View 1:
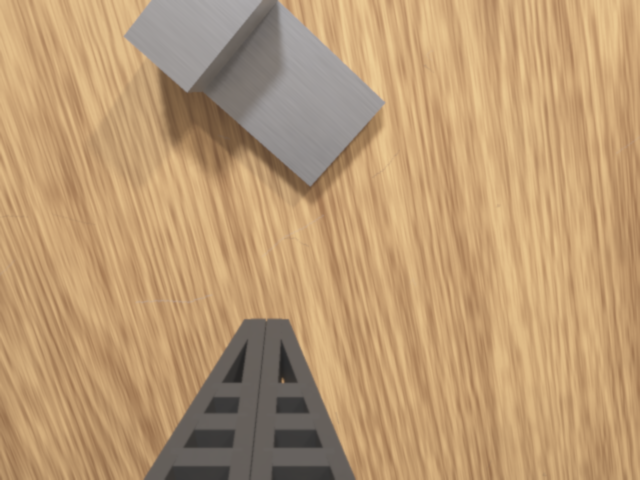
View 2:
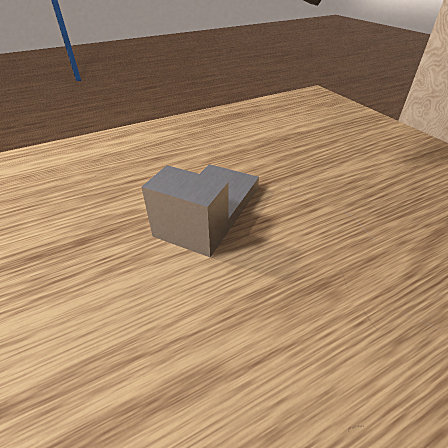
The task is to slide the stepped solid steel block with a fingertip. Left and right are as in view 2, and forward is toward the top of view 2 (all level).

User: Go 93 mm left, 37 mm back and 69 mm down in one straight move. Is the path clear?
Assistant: Yes
